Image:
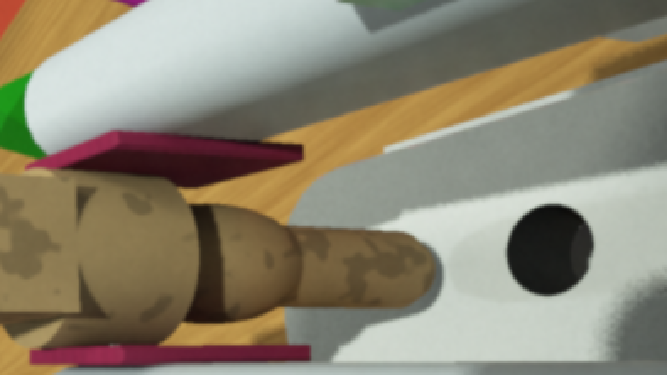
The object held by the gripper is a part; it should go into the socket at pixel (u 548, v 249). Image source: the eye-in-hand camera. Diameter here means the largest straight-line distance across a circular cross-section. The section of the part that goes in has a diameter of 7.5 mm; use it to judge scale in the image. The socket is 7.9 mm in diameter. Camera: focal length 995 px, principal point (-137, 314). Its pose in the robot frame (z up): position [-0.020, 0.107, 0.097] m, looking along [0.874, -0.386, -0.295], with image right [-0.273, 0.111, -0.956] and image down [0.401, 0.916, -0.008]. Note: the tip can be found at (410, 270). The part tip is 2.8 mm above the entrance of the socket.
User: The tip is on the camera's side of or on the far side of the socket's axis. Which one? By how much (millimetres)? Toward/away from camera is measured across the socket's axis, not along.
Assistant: Far side, 11.5 mm
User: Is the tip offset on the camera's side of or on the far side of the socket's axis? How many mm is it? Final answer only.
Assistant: Far side, 11.5 mm
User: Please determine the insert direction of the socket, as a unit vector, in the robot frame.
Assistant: [0.00, 0.00, -1.00]
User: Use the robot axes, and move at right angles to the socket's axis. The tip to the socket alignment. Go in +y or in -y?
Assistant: +y
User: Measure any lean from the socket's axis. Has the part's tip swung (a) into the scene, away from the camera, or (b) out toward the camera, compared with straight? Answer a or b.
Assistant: a
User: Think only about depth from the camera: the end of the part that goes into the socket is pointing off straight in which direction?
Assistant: Away from the camera
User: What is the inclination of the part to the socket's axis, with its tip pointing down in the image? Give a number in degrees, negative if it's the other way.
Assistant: 0
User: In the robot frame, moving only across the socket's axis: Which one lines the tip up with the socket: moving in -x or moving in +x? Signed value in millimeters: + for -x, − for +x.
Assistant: 11.2
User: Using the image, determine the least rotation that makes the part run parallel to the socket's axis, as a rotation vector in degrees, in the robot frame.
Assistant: [1, 2, 0]
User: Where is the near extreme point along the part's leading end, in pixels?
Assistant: (435, 271)
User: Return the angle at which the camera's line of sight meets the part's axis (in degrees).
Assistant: 42 degrees
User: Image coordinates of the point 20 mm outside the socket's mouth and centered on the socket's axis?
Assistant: (358, 243)
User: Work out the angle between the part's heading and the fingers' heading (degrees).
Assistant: 90 degrees
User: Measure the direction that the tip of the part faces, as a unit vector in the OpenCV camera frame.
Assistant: [0.94, 0.01, 0.33]
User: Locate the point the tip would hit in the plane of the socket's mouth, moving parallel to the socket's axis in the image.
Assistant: (433, 271)
